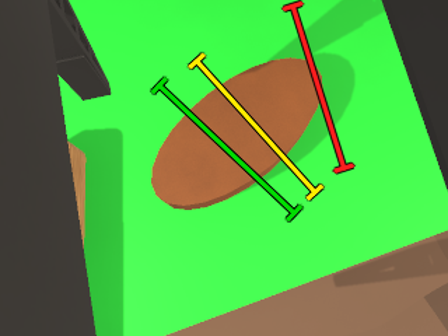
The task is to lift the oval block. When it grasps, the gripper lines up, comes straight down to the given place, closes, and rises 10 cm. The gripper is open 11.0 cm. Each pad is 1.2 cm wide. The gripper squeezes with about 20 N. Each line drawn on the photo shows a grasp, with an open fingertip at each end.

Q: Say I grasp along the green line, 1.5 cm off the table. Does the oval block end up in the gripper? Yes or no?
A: Yes
